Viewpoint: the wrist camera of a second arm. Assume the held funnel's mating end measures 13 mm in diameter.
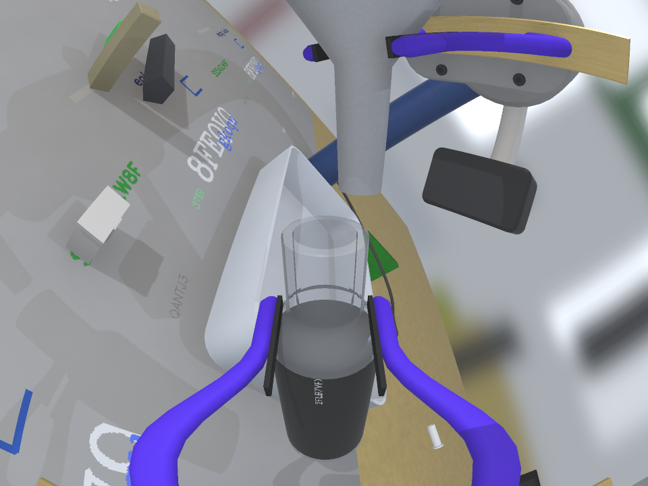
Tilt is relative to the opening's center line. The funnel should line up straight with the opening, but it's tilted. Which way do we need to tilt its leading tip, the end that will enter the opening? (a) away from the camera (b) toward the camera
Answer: a
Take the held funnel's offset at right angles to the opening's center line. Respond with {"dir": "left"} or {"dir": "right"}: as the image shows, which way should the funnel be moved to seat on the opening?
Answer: {"dir": "left"}
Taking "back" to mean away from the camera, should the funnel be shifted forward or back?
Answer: forward
